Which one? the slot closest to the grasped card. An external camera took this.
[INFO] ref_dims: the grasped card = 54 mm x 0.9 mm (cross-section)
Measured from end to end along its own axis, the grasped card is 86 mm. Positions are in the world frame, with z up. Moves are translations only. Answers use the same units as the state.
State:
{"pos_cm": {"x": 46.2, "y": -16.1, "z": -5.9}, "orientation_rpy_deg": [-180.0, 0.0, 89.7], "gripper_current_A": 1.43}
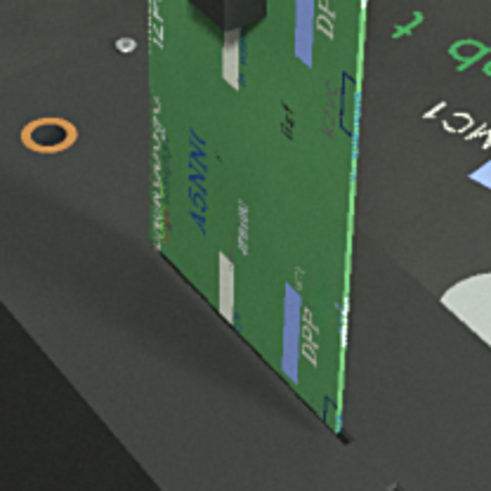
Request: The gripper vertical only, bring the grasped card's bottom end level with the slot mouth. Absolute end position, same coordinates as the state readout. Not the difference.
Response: {"x": 46.2, "y": -16.1, "z": -6.1}
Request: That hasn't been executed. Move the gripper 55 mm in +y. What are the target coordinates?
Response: {"x": 46.2, "y": -10.6, "z": -5.9}
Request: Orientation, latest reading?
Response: [-180.0, 0.0, 89.7]
